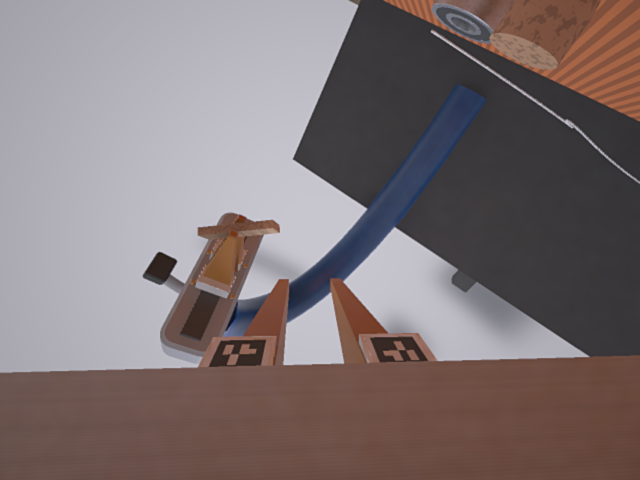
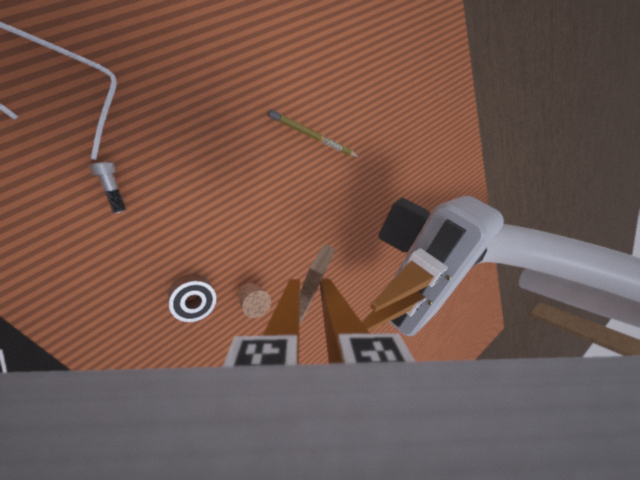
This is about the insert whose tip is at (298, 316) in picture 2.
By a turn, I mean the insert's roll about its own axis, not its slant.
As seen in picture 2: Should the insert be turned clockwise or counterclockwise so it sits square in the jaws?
Counterclockwise
